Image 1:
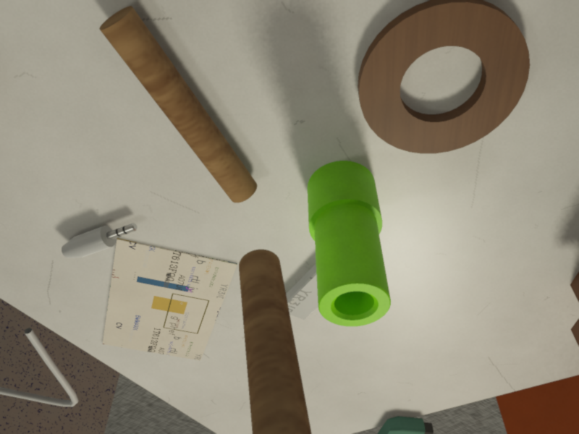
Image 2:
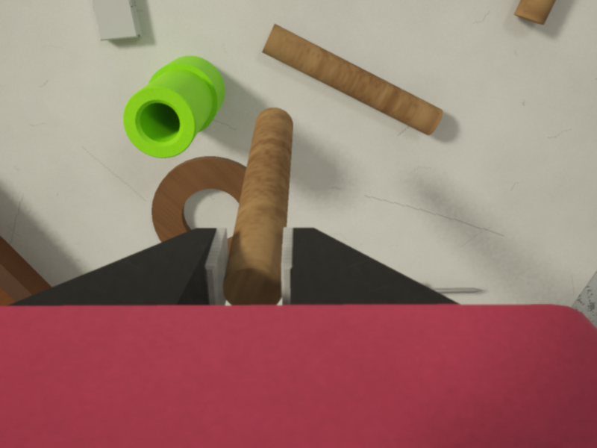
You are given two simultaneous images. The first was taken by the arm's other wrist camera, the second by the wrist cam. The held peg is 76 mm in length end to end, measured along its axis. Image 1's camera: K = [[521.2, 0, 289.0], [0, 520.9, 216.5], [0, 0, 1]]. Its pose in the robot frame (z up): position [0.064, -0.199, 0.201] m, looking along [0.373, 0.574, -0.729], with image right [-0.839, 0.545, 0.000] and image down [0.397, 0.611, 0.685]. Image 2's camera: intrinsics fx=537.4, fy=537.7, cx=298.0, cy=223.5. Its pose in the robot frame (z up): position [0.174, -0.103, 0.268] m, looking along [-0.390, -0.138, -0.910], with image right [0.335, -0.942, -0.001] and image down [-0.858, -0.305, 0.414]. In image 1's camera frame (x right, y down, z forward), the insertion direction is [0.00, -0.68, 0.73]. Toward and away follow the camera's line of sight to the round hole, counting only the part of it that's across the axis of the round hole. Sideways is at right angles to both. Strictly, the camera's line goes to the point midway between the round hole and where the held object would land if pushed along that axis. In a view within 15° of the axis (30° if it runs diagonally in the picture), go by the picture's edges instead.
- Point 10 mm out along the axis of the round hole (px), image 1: x=357, y=332
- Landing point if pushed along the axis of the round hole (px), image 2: x=274, y=123
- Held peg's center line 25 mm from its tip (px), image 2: x=269, y=164
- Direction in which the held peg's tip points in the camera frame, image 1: [-0.13, -0.57, 0.81]
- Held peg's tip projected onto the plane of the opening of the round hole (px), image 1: x=259, y=259
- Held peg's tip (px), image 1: x=259, y=265
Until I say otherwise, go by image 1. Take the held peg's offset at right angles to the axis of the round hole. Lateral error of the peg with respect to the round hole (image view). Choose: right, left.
Left
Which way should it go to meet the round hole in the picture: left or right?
Right
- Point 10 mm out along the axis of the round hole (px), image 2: x=151, y=131
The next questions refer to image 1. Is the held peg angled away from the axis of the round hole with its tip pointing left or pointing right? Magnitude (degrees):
8° left
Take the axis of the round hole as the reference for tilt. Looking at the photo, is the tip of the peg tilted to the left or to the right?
To the left.
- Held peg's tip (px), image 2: x=274, y=125
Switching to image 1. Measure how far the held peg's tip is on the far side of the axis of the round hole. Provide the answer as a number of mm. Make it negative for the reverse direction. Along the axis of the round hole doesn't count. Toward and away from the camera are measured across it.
-23.6
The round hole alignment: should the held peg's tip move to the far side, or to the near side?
Far side
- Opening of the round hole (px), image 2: x=159, y=123
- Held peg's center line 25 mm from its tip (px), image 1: x=268, y=330
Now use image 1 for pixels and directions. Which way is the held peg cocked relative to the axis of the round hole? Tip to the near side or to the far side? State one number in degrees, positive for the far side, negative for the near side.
8
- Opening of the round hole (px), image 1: x=354, y=306
